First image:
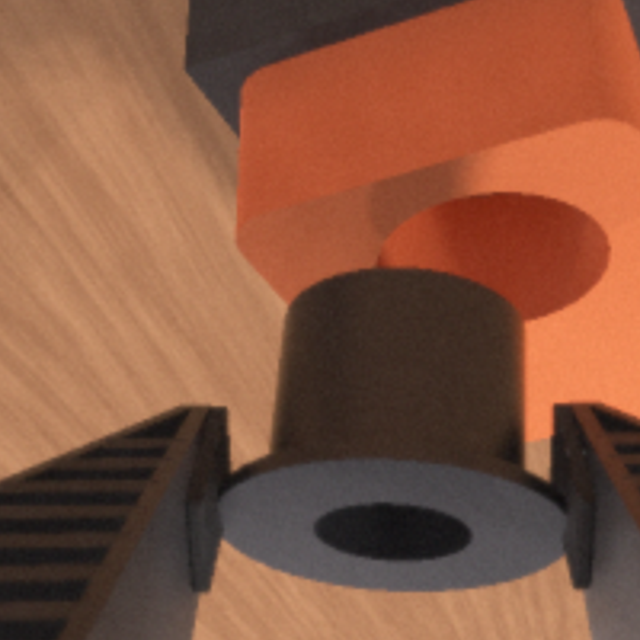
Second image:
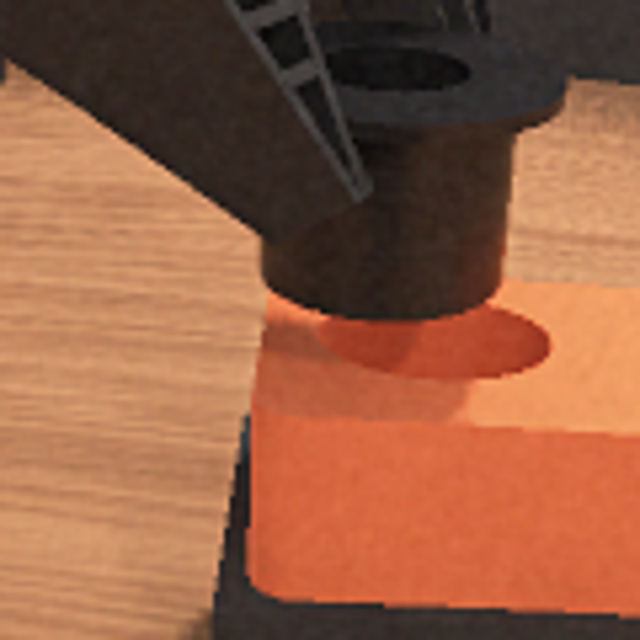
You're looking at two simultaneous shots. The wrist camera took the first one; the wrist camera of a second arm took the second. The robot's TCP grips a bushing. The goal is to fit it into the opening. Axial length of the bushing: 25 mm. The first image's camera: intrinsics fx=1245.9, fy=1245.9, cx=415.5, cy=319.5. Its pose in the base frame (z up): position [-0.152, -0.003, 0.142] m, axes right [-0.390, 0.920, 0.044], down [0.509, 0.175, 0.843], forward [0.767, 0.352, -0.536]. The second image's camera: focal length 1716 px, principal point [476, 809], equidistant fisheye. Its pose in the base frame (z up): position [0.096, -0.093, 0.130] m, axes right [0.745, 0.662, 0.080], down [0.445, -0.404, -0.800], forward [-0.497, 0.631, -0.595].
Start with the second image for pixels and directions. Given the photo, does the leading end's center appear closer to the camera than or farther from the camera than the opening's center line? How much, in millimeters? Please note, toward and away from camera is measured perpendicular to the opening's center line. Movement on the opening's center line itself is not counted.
closer, 9.9 mm
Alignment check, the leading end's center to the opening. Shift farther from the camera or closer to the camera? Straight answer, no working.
farther
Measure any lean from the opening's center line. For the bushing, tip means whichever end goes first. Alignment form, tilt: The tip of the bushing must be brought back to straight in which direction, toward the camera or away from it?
The tip must be brought back 5° toward the camera.
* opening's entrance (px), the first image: [493, 265]
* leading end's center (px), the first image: [404, 333]
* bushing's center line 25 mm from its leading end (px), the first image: [393, 531]
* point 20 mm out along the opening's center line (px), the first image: [506, 403]
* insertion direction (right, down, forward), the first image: [-0.04, -0.84, 0.54]
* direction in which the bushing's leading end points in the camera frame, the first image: [0.05, -0.86, 0.51]
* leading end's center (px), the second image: [381, 269]
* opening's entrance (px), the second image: [435, 335]
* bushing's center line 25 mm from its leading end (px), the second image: [393, 70]
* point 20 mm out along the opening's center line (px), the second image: [446, 184]
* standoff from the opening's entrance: 11.8 mm
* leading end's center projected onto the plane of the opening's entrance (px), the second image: [375, 360]
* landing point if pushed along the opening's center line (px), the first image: [401, 252]
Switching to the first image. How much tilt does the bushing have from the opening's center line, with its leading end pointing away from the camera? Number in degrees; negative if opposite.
-1
